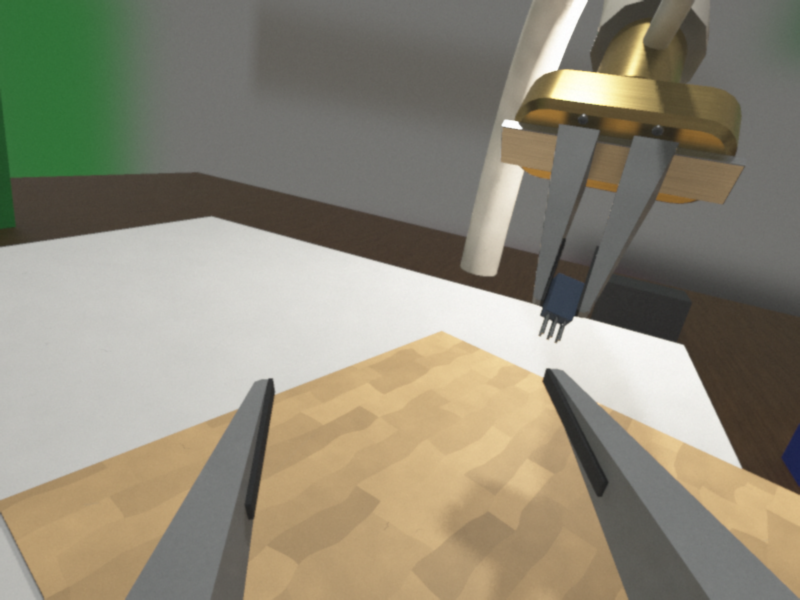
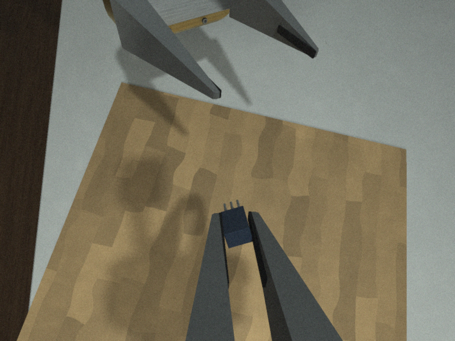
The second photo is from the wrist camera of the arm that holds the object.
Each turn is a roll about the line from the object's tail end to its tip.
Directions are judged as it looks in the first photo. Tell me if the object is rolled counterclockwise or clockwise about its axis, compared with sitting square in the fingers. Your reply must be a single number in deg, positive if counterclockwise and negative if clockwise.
-17
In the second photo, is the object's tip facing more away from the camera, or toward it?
away
